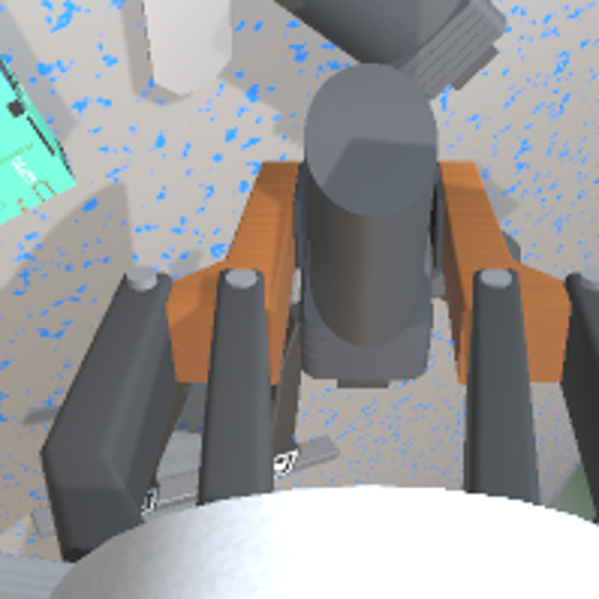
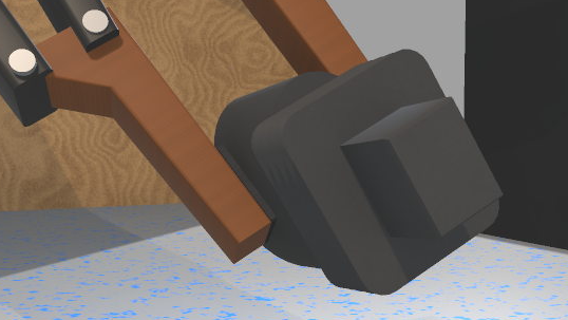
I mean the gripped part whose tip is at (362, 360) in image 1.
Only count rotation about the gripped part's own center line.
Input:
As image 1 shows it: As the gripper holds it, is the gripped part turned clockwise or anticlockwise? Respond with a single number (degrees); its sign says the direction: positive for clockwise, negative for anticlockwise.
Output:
-1
